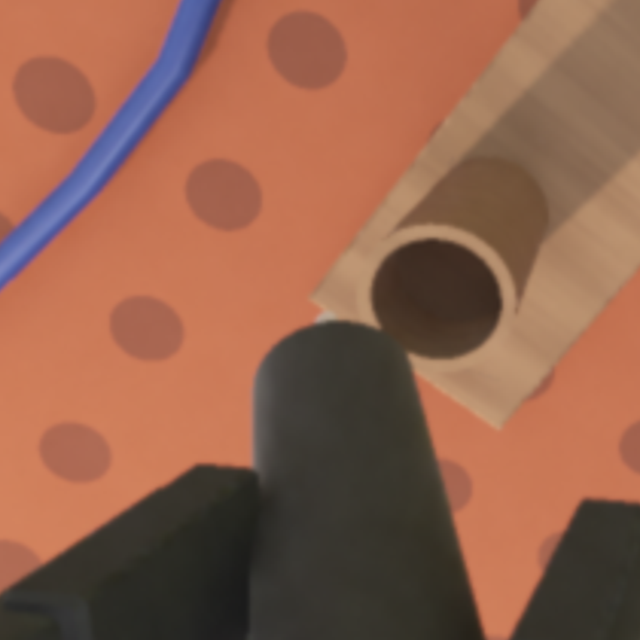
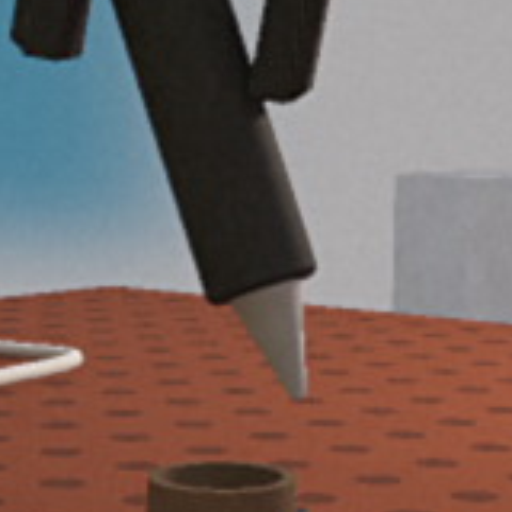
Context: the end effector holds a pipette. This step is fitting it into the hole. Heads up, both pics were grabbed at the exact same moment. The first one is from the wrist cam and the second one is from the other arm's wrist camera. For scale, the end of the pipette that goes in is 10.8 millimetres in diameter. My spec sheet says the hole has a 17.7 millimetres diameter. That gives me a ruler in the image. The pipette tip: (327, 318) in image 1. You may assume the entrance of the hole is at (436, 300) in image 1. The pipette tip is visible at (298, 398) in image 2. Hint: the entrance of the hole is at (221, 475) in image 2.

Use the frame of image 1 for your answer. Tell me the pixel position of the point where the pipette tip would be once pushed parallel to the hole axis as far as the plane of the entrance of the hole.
(353, 289)
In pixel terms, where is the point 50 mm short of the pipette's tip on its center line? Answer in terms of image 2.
(191, 64)
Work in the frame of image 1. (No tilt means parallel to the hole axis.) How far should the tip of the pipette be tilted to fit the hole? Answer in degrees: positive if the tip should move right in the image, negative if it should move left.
+18.7°
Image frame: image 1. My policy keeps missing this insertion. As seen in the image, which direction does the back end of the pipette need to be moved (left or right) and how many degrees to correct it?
Left, 18.7 degrees
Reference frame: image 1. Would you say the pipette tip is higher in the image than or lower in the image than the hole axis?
Higher
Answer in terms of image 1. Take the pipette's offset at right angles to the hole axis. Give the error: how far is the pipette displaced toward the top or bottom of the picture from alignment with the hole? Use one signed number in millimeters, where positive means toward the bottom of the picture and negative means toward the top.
-1.9 mm
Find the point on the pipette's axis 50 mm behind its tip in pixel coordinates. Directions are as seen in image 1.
(363, 593)
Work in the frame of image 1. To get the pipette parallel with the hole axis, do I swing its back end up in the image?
Yes
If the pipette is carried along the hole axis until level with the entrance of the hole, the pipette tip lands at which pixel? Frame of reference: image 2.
(297, 480)
